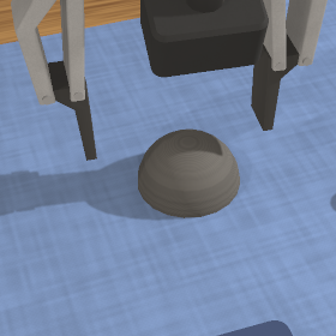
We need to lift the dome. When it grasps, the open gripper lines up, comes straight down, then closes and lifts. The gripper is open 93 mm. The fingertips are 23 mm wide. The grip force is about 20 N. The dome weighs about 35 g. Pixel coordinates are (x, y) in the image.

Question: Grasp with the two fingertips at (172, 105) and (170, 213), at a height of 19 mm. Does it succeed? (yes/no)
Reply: no
